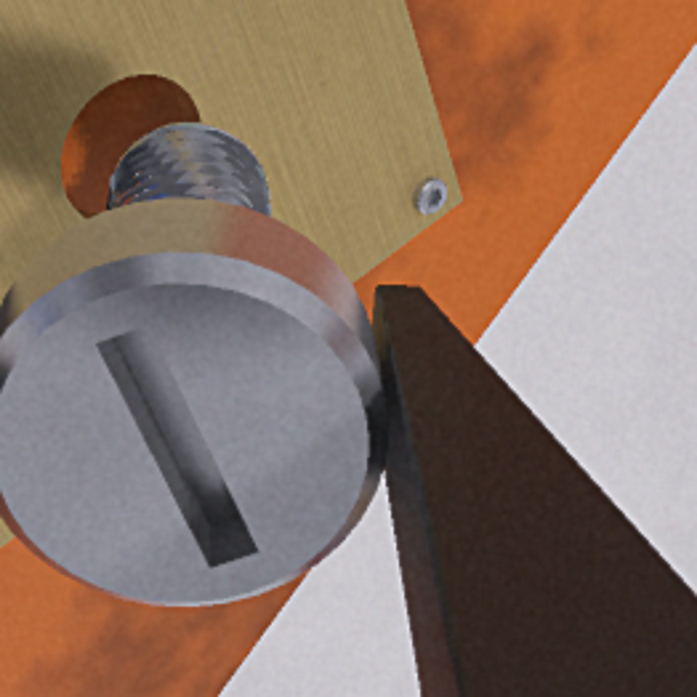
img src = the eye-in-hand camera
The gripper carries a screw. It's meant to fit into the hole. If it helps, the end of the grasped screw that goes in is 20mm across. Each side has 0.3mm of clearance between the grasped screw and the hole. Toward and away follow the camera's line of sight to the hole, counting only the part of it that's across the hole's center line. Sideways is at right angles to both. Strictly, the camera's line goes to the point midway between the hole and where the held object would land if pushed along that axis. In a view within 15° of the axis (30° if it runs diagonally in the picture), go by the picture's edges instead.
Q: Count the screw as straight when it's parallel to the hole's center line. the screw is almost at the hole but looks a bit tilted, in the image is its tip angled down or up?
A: its tip is angled up.

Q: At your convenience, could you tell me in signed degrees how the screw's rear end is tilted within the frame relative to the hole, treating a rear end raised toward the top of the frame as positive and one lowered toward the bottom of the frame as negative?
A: -19.8°

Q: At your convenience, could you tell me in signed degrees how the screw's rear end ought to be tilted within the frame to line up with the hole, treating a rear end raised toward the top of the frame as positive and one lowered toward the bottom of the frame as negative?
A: +19.8°

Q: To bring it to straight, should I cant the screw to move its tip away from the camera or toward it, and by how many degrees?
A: Tip toward the camera, 26.9°

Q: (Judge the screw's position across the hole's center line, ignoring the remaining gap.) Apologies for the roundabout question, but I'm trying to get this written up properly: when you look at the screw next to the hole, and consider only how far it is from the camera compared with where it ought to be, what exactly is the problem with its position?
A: It's too far from the camera

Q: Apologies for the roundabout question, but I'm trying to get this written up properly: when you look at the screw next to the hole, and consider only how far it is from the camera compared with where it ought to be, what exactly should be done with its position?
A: Move it closer to the camera
